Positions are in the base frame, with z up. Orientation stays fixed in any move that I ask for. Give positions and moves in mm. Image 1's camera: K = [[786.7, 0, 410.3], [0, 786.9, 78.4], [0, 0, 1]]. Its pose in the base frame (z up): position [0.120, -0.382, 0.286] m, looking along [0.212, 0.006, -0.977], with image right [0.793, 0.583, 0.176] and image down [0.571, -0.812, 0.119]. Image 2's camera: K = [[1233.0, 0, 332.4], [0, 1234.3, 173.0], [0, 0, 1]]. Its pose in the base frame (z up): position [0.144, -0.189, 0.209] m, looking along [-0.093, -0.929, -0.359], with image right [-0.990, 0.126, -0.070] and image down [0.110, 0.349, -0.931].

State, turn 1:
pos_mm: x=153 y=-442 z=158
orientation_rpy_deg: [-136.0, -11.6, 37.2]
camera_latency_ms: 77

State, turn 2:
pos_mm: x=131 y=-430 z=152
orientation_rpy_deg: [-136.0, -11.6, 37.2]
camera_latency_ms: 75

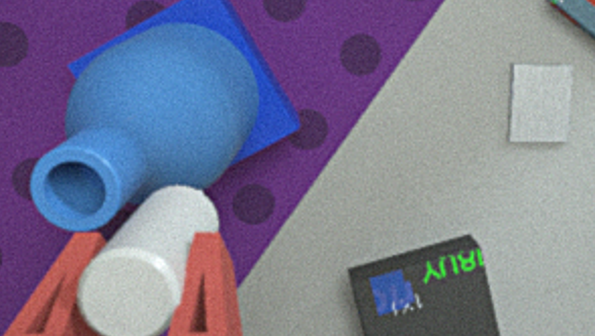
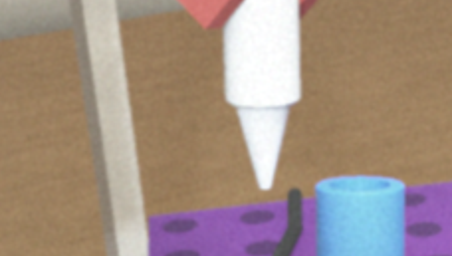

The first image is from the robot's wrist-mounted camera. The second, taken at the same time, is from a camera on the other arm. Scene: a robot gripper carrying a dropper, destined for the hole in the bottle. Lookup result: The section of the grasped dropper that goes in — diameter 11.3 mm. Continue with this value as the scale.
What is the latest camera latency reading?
75 ms
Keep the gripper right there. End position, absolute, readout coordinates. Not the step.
x=131 y=-430 z=152
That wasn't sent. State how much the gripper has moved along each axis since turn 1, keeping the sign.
x=-22 y=12 z=-6
